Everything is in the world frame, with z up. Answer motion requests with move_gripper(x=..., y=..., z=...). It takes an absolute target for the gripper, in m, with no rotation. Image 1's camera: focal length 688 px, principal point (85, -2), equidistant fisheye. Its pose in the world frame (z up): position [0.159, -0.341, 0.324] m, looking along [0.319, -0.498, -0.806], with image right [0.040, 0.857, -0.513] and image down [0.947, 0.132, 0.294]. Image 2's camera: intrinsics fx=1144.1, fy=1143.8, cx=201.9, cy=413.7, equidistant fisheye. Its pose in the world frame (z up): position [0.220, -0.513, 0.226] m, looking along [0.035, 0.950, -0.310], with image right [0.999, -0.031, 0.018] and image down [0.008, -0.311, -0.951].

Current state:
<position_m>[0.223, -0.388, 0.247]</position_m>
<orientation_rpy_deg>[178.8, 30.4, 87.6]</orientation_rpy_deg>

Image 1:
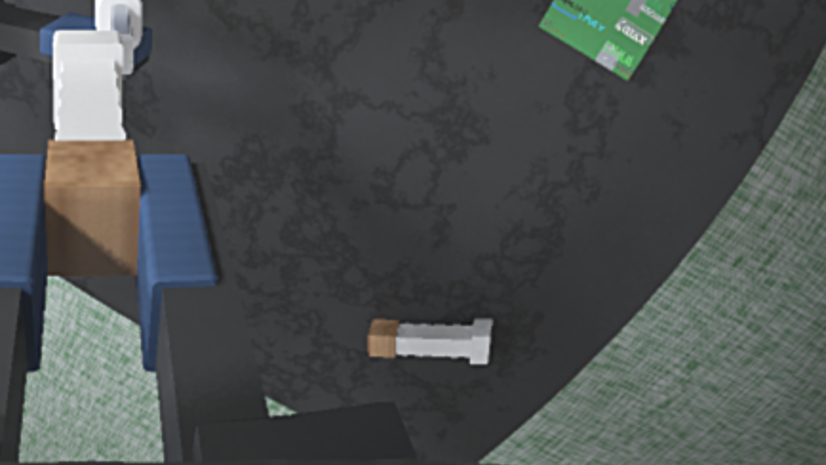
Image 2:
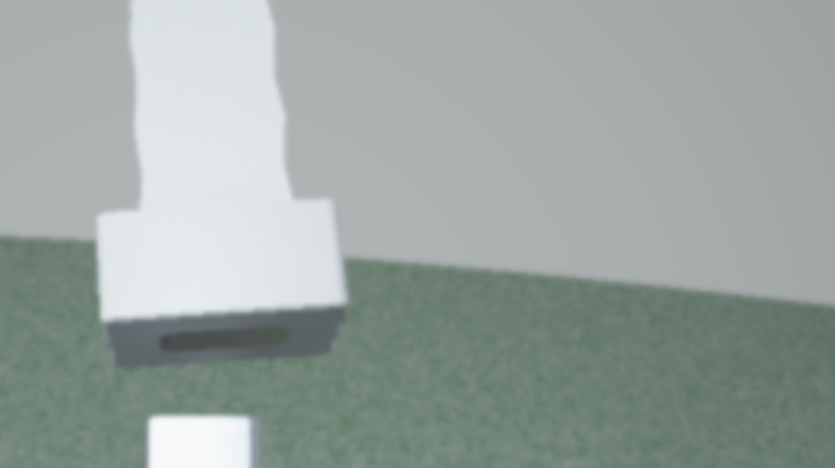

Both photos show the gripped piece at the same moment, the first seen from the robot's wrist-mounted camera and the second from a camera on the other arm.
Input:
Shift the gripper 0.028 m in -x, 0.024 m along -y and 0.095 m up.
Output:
move_gripper(x=0.195, y=-0.412, z=0.342)

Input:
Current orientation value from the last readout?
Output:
[178.8, 30.4, 87.6]
